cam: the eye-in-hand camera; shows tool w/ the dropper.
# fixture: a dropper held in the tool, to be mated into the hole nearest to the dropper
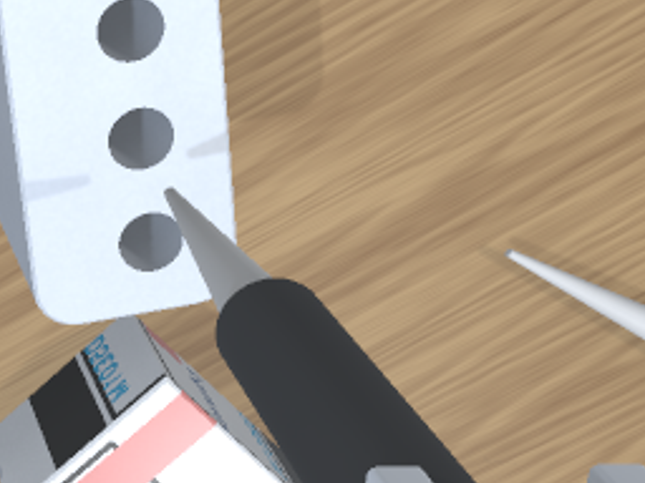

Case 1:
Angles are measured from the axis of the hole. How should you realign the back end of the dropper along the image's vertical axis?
Tilt it down
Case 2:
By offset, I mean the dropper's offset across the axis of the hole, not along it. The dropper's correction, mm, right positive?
-1 mm
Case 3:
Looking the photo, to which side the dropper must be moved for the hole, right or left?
Left
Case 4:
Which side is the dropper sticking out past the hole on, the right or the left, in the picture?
right
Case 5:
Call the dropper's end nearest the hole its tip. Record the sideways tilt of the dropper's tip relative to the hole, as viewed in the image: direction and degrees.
Right, 3°
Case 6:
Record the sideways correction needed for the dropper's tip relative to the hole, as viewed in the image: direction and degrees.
Left, 3°
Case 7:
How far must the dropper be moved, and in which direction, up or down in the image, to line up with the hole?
3 mm up
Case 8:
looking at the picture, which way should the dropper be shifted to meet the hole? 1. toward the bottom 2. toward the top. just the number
2
